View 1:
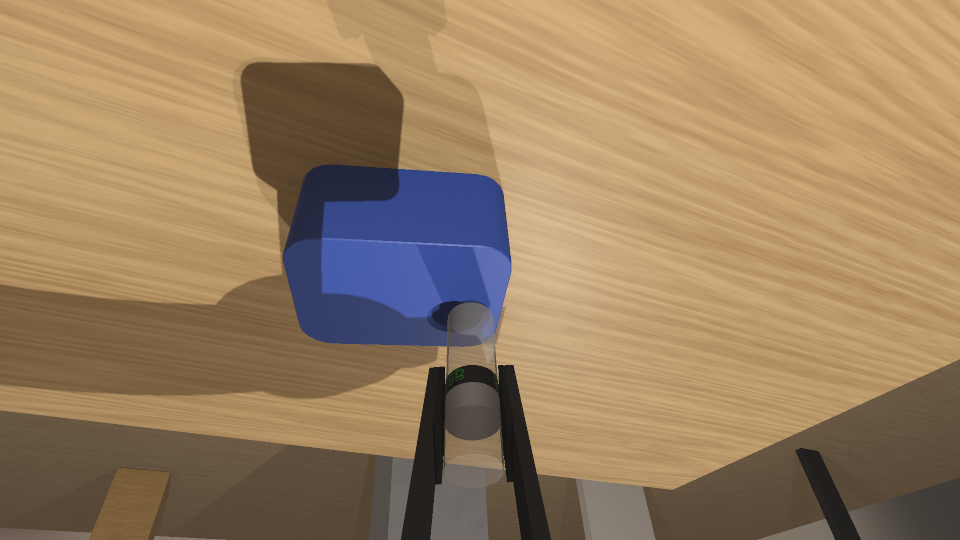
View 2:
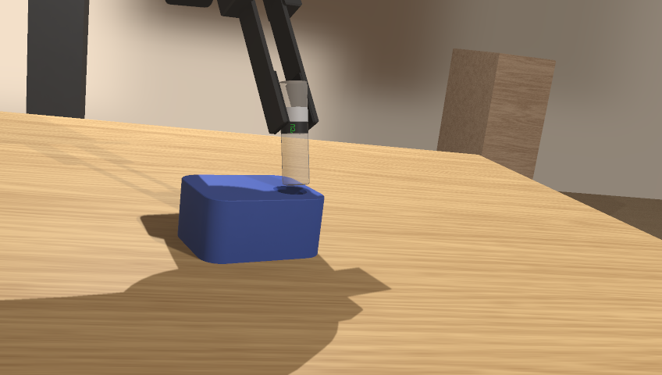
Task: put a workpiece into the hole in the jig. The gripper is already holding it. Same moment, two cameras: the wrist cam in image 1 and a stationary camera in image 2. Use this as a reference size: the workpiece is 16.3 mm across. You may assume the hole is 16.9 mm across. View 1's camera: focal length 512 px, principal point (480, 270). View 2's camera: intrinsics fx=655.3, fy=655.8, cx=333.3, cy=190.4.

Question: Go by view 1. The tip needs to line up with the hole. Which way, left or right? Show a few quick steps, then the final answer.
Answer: Tip at (470, 317), hole at (454, 317)
Gap along the axis ≈ 2.4 mm
Pushed straight in, it lands at (470, 312)
Its miss has a component of 16.0 px right
Scale that way ≈ 2.73 px/mm
Offset = 16.0 / 2.73 = 5.9 mm
Answer: Left

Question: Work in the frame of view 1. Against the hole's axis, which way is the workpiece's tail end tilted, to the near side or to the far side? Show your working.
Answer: If it were straight, the workpiece would be seen about 55° from end-on
It's seen about 42° from end-on
Its tail end leans 55 - 42 = 13° to the near side, so its tip points to the far side
Answer: Near side

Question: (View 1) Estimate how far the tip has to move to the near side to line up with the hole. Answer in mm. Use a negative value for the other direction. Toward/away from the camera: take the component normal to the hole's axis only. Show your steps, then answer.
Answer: View 1: tip at (470, 317), hole at (454, 317)
View 2: tip at (296, 184), hole at (290, 190)
Let g be the gap along the axis, d the offset away from view 1's camera, and s the offset to the right in view 1
s ≈ 5.9 mm
In view 1 it looks 0.2 mm out along the axis: 0.82 g + 0.57 d - 0.01 s = 0.2
In view 2 it looks 3.7 mm out along the axis: 0.97 g - 0.19 d + 0.13 s = 3.7
Solving: g = 2.4 mm, d = -3.0 mm
Answer: -3.0
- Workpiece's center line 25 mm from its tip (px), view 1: (471, 369)
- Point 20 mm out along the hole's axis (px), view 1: (455, 365)
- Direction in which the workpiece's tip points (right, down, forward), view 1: [-0.03, -0.60, 0.80]
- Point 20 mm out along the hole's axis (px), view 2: (293, 157)
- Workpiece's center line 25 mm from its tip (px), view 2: (294, 142)
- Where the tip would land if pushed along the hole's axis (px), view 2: (295, 188)
